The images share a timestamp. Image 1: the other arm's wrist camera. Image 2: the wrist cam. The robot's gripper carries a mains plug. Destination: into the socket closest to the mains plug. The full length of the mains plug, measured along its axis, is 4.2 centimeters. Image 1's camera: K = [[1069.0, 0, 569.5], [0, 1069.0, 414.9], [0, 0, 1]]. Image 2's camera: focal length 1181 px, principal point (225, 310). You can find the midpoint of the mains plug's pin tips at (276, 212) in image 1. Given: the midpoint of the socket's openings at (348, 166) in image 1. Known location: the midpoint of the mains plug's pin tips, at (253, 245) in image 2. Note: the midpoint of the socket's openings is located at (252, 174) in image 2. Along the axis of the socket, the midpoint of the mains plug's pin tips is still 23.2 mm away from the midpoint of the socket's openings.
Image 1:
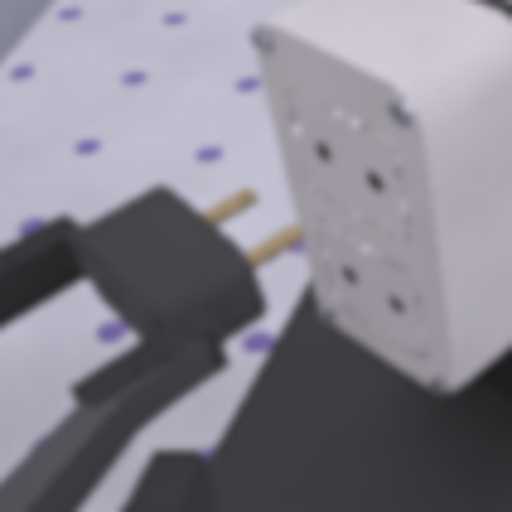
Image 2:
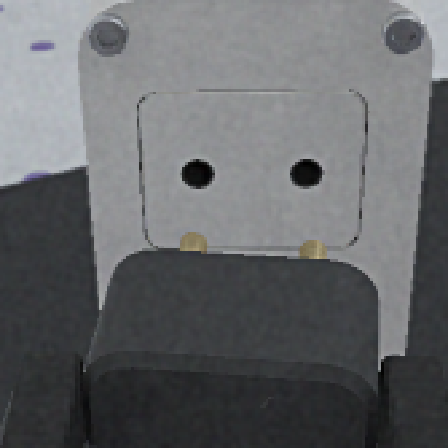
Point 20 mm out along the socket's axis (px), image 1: (286, 205)
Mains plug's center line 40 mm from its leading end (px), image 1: (127, 300)
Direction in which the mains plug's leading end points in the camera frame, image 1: [0.71, -0.57, 0.42]
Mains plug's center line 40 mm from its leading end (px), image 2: (228, 422)
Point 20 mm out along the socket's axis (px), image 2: (253, 234)
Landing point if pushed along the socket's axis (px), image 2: (252, 173)
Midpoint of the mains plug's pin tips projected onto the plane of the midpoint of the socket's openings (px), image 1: (349, 166)
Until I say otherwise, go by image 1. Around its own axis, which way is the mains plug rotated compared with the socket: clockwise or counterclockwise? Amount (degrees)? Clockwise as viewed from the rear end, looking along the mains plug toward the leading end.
Clockwise, 1 degree
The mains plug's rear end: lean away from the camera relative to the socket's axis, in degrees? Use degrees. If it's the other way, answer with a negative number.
6
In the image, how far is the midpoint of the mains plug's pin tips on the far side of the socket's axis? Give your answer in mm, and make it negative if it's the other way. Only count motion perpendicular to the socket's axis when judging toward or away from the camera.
0
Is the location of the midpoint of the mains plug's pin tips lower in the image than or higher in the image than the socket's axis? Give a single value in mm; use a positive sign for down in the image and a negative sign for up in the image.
0
